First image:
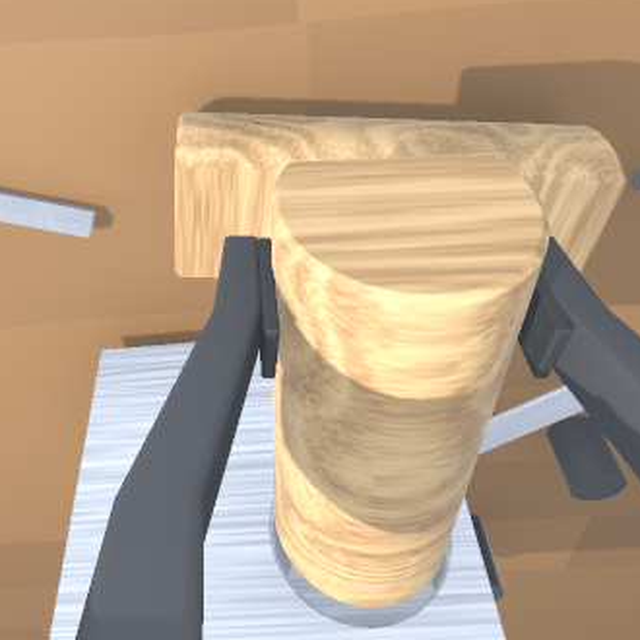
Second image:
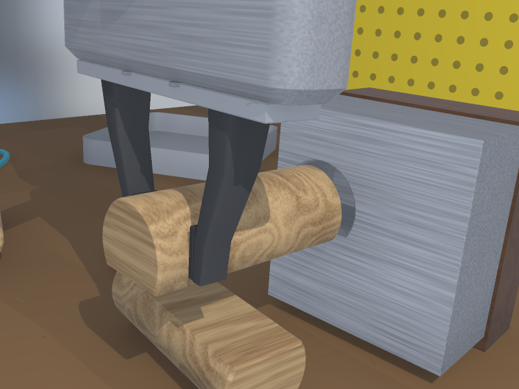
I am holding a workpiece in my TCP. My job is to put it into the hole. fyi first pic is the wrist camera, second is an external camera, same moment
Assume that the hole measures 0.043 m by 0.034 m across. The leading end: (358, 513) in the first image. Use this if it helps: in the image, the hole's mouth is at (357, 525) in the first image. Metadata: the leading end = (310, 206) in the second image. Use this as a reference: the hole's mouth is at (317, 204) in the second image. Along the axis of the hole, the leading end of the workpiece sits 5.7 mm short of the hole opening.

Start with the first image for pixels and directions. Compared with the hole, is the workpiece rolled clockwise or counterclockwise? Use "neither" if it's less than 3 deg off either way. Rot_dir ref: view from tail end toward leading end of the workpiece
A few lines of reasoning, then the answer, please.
Across its leading end, its midline runs from (279, 516) to (438, 511)
Matched to the hole, that would run from (279, 515) to (438, 512)
So it's rolled about 1° counterclockwise
So: neither

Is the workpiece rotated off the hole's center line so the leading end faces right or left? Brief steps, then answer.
Leading end at (358, 513)
50 mm back along its center line: (376, 395)
If it were straight, that would be at (354, 394)
The difference has a component of 21.4 px right
At about 5.05 px/mm, that's 21.4 / 5.05 = 4.2 mm
Its tail end leans asin(4.2 / 50) = 5° that way, so its leading end points left
So: Left
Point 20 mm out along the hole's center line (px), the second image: (292, 212)
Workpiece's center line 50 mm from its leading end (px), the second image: (233, 225)
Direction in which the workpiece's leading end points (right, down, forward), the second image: [0.73, -0.16, 0.67]
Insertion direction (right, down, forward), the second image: [0.67, -0.19, 0.72]
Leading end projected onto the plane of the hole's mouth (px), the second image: (317, 204)
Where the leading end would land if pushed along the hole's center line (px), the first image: (358, 524)
